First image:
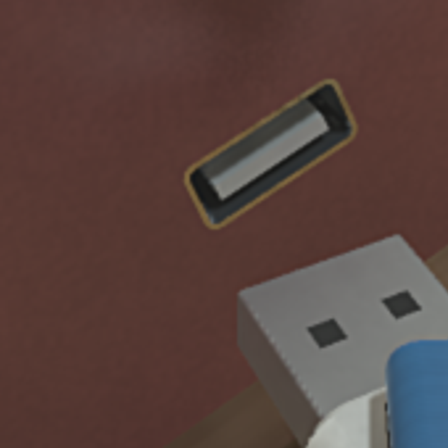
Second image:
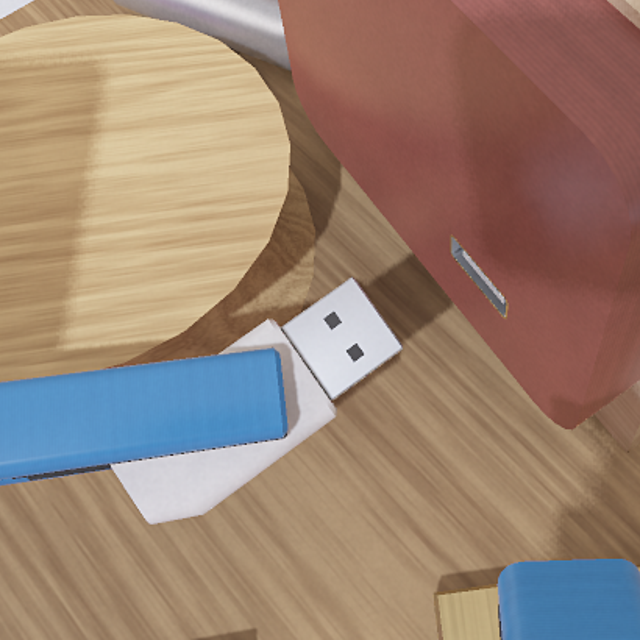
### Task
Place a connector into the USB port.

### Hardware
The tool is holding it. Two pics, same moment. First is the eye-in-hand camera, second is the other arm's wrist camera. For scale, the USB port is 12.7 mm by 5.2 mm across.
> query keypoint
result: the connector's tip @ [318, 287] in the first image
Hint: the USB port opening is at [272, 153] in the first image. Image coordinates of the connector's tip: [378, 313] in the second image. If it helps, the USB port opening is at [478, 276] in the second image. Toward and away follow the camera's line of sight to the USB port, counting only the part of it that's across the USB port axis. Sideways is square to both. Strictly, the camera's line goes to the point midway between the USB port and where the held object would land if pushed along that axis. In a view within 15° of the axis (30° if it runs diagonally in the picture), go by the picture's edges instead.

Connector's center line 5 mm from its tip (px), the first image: [357, 339]
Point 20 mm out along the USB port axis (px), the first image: [401, 301]
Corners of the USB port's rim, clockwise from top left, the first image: [185, 174], [331, 80], [354, 132], [213, 227]
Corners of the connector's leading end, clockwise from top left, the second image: [353, 275], [404, 347], [402, 349], [353, 279]
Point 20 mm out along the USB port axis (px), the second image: [359, 352]
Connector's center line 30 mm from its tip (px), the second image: [192, 446]
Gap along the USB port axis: 15 mm
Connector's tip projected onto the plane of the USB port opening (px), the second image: [464, 259]
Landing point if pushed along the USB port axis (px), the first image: [233, 178]
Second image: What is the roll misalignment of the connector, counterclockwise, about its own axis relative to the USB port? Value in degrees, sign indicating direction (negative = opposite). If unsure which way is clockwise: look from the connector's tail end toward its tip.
-21
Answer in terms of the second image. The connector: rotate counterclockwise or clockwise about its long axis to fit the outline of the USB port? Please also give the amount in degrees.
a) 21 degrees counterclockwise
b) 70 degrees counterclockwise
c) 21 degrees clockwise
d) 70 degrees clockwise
a
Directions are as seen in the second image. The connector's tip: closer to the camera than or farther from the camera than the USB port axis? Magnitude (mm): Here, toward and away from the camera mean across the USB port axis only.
Farther, 1 mm
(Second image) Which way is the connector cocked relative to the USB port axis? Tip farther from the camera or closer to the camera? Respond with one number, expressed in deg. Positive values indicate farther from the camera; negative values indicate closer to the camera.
-8
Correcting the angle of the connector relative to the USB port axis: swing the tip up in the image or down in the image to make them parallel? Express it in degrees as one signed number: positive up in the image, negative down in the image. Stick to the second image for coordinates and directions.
-4
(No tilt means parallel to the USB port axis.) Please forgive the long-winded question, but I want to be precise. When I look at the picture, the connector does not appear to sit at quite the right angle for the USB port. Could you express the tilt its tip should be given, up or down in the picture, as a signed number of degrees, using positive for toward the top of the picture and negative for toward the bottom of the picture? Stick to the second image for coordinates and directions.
-4°
